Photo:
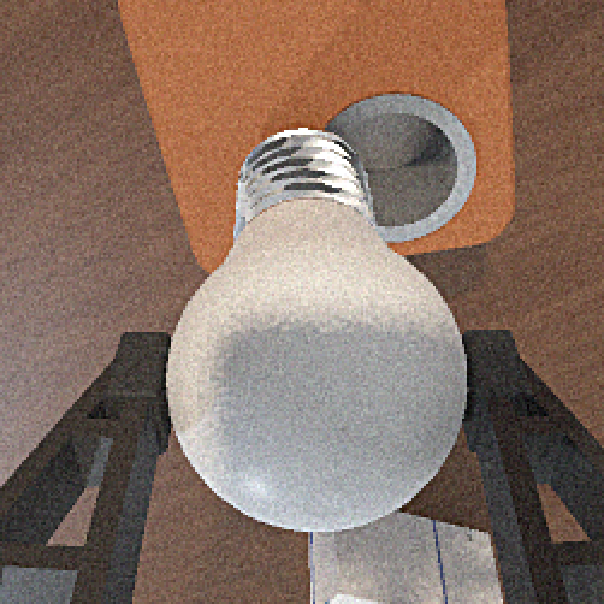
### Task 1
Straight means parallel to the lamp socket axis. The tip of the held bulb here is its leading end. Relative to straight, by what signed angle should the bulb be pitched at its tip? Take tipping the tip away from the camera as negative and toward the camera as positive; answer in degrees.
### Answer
-4°
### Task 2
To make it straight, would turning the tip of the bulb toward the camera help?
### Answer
No
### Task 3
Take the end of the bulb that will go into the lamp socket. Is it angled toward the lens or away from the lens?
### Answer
Toward the lens
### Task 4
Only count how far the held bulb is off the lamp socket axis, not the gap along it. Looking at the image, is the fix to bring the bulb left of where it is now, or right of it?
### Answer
The fix is to bring it right.
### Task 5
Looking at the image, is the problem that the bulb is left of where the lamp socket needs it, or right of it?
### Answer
It's left of it.
